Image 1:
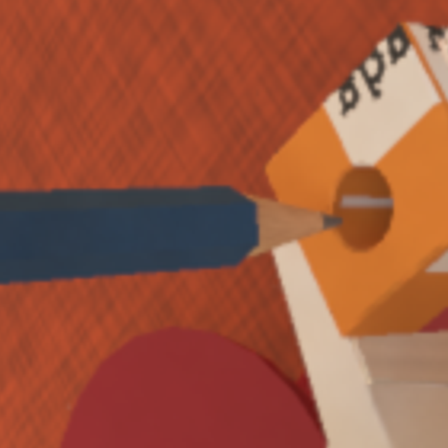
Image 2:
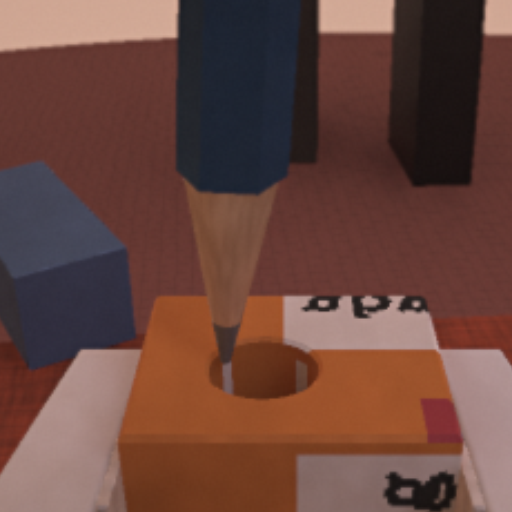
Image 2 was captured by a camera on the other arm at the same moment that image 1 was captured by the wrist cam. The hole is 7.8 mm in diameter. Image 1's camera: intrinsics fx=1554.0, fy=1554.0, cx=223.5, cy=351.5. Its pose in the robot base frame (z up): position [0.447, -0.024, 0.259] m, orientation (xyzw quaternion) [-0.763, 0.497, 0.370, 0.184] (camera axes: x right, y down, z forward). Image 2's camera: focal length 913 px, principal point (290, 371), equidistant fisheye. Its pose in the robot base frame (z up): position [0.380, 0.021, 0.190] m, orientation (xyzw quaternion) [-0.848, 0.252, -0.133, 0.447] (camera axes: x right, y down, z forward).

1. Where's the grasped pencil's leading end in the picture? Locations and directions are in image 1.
(340, 221)
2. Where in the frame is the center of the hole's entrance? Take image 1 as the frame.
(360, 207)
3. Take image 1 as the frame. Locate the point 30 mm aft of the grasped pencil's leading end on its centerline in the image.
(98, 232)
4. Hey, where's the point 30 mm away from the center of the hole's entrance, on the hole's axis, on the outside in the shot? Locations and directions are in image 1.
(94, 204)
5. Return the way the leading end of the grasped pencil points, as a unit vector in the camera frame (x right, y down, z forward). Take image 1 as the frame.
[0.69, -0.09, 0.72]
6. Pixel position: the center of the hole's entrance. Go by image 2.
(263, 366)
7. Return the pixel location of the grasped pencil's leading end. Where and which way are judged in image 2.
(225, 361)
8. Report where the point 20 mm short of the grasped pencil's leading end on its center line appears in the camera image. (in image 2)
(235, 90)
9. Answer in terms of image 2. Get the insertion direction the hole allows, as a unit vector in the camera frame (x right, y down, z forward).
[0.00, 0.85, 0.53]
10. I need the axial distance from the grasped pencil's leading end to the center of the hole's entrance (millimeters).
0.2 mm
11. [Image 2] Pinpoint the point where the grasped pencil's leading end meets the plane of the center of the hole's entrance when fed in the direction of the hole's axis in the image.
(225, 363)
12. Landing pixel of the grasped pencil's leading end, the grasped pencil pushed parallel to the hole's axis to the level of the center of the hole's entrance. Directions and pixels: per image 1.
(341, 221)
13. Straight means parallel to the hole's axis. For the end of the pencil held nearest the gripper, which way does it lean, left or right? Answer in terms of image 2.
right
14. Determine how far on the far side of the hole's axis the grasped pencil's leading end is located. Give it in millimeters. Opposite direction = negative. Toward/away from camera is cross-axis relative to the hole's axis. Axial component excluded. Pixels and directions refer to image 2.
0.5
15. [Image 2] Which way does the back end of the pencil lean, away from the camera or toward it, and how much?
Toward the camera, 5 degrees.
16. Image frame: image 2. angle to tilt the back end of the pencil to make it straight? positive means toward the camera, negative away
-5°
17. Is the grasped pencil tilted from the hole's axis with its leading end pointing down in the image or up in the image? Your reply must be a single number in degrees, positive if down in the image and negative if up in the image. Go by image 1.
-2
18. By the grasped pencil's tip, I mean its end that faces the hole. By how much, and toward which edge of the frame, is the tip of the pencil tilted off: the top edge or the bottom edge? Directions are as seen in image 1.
2° toward the top edge
